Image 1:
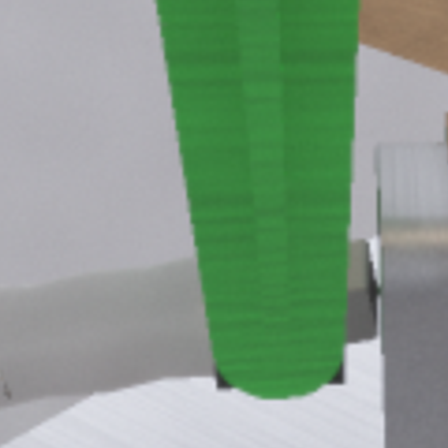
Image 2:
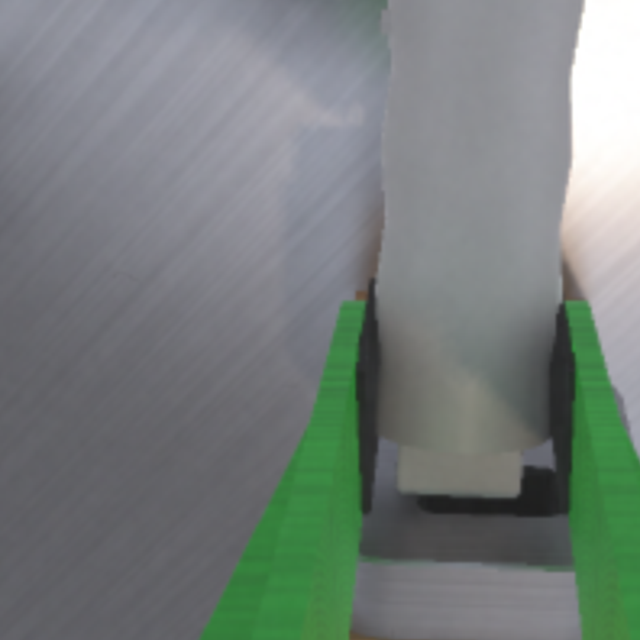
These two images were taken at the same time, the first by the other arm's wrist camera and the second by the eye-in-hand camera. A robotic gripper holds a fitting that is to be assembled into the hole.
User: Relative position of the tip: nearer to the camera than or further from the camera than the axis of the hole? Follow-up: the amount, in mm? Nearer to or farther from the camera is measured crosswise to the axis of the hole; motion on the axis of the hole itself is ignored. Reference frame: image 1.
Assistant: Nearer, 3.1 mm
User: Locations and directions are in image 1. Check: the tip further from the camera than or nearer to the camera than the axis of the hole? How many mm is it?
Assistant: Nearer, 3.1 mm
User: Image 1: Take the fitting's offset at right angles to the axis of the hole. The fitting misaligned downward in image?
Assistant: Yes
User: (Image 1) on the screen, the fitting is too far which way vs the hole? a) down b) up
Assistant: a
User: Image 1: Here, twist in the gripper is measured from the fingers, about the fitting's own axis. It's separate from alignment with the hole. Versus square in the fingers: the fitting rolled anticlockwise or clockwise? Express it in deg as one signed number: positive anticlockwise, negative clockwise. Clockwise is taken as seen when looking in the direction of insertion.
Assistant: 0
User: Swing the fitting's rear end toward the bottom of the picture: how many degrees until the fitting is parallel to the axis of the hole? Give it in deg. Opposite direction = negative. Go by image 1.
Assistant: -8
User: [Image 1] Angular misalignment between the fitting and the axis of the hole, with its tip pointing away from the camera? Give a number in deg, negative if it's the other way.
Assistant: -5
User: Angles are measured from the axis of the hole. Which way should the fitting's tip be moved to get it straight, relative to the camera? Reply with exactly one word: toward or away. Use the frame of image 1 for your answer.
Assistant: away
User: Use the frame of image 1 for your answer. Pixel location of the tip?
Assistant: (373,288)
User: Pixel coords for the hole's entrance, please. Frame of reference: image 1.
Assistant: (379,275)
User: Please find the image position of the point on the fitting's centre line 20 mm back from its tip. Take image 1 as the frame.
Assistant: (221,312)
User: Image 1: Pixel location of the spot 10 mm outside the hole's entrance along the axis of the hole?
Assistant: (302,276)
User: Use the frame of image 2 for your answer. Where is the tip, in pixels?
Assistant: (457,481)
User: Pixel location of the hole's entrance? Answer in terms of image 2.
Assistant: (489,489)
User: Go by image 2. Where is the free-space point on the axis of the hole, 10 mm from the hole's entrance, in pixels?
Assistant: (494,408)
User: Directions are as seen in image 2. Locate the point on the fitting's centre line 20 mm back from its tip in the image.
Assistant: (468,303)
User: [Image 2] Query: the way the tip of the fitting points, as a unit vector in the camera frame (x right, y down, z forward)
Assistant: [-0.06, 0.95, 0.30]
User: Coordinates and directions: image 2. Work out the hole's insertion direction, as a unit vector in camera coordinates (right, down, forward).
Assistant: [-0.04, 0.89, 0.45]
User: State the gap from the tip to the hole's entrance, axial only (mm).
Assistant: 0.9 mm
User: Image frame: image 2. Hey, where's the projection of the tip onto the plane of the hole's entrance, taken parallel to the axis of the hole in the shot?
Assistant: (457,488)
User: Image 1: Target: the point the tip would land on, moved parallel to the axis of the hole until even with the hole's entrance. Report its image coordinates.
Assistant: (379,288)
